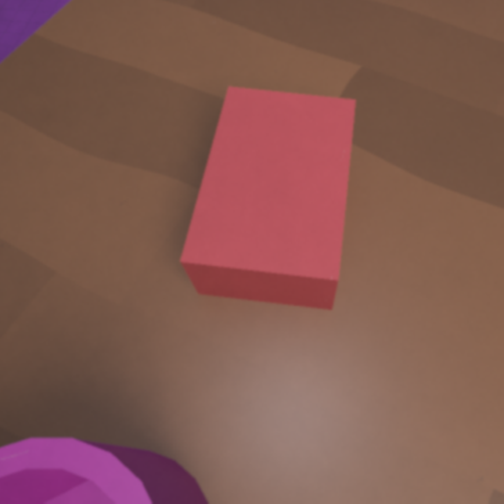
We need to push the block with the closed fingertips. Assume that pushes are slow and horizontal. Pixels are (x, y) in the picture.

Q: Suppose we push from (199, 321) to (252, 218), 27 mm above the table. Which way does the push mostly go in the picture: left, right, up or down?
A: up

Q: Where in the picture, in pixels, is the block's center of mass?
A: (278, 194)

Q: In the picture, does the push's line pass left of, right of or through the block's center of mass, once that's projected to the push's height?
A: Through it

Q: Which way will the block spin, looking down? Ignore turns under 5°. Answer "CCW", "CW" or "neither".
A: neither
